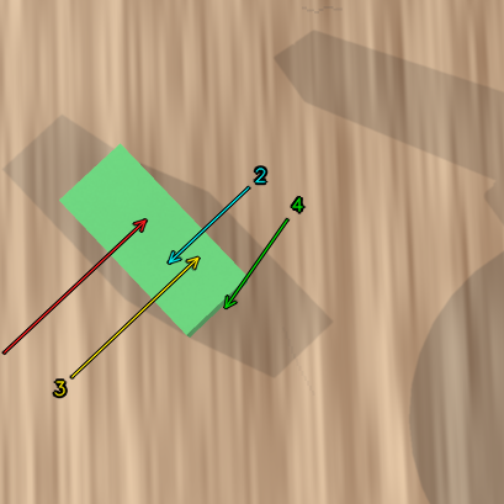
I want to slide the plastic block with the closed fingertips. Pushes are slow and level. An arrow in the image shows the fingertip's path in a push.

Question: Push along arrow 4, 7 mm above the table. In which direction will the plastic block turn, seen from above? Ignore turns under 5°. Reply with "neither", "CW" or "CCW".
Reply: CW
